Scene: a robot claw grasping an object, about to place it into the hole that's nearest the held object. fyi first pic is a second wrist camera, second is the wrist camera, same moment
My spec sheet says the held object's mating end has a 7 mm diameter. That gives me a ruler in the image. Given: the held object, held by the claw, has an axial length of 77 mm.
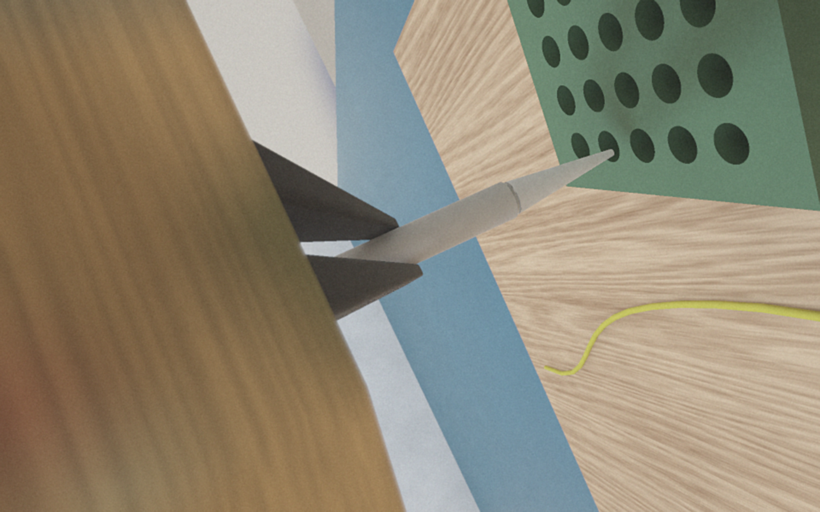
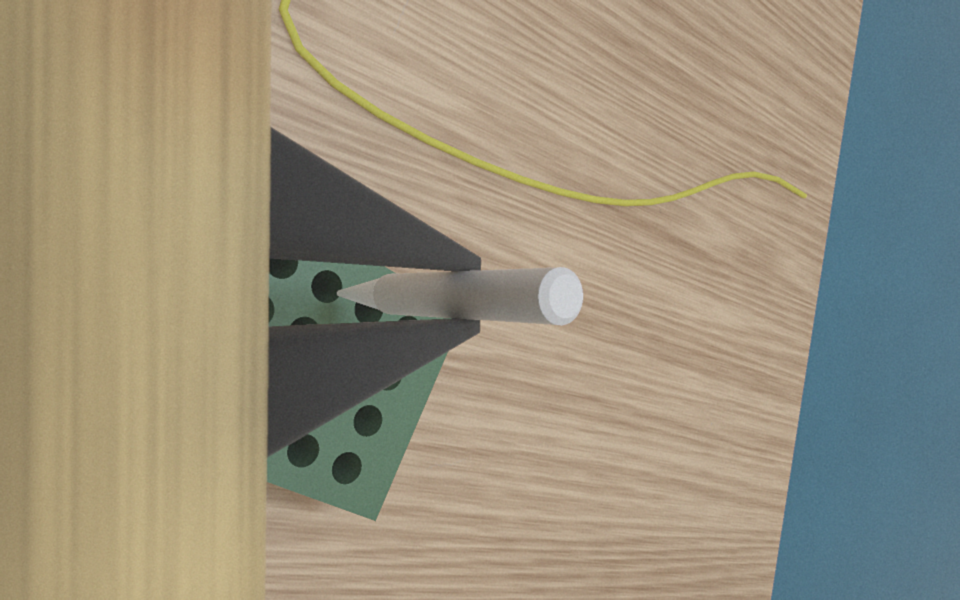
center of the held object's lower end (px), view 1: (611, 152)
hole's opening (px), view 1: (642, 145)
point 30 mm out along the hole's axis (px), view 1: (518, 202)
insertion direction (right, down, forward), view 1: [0.89, -0.41, 0.18]
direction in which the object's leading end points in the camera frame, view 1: [0.89, -0.41, 0.18]
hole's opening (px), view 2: (326, 286)
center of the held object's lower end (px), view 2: (339, 293)
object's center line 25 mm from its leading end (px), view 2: (390, 294)
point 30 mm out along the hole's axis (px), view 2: (385, 286)
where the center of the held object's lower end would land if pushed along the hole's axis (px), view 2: (329, 293)
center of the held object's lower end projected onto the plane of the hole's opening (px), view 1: (637, 140)
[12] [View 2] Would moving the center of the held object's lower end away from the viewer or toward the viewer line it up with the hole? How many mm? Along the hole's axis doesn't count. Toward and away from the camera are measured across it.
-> 0 mm
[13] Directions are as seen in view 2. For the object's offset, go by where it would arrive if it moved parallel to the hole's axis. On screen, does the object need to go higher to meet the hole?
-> Yes
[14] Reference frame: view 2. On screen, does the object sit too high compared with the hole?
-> No
